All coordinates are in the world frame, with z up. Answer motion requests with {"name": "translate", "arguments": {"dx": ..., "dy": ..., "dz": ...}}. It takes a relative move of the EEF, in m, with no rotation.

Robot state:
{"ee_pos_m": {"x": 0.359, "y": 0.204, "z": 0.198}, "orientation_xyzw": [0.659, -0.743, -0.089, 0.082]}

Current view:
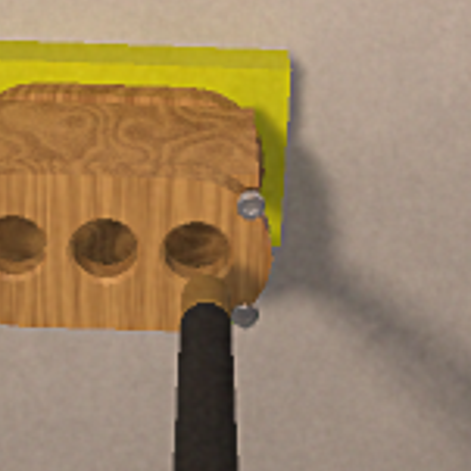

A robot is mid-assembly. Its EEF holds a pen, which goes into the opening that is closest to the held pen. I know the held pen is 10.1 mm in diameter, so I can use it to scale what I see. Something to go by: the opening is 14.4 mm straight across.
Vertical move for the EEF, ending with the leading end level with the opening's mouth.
{"name": "translate", "arguments": {"dx": 0.000, "dy": 0.000, "dz": -0.017}}
